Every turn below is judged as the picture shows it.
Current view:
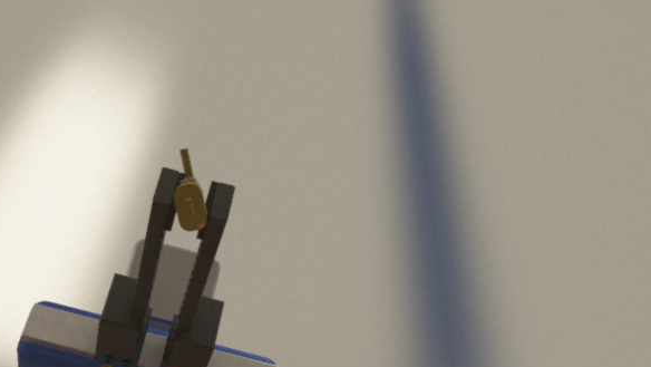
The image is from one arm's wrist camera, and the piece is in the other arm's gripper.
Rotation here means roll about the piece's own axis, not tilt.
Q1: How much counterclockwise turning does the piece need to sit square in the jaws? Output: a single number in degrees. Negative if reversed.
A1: -27
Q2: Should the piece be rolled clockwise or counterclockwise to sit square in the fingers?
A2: Clockwise
